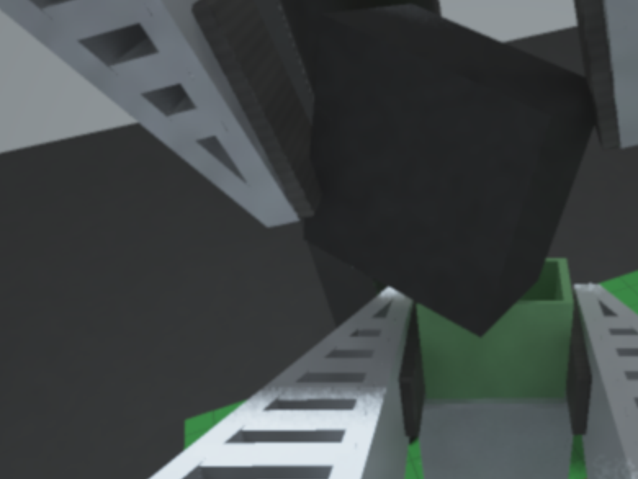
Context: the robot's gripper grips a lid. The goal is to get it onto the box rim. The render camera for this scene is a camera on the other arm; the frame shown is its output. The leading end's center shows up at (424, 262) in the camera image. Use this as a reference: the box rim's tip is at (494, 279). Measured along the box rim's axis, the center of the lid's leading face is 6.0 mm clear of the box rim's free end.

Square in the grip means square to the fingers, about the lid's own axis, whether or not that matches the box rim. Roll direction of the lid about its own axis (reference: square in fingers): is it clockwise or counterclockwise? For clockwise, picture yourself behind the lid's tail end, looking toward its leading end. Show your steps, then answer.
Across its leading end, its midline runs from (344, 219) to (511, 308)
Square in the fingers, that would run from (322, 240) to (521, 283)
So it's rolled about 28° clockwise
=> Clockwise
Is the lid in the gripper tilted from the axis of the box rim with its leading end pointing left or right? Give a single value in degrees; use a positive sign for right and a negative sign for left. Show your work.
Leading end at (424, 262)
30 mm back along its center line: (468, 68)
If it were straight, that would be at (406, 62)
The difference has a component of 61.2 px right
At about 8.0 px/mm, that's 61.2 / 8.0 = 7.6 mm
Its tail end leans asin(7.6 / 30) = 15° that way, so its leading end points left
=> -15
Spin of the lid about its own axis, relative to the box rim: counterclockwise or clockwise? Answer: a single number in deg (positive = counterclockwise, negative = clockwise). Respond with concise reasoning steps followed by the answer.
Across its leading end, its midline runs from (344, 219) to (511, 308)
Matched to the box rim, that would run from (322, 241) to (521, 283)
So it's rolled about 29° clockwise
=> -29
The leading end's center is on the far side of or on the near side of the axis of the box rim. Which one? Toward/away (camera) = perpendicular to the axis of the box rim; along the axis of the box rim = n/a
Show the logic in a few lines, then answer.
Leading end at (424, 262), box rim at (494, 279)
Gap along the axis ≈ 6.0 mm
Pushed straight on, it lands at (427, 293)
Its miss has a component of 10.8 px to the near side
Scale that way ≈ 3.64 px/mm
Offset = 10.8 / 3.64 = 3.0 mm
=> Near side
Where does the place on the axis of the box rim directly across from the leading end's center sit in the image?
(494, 249)
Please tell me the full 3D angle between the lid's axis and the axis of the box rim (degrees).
15
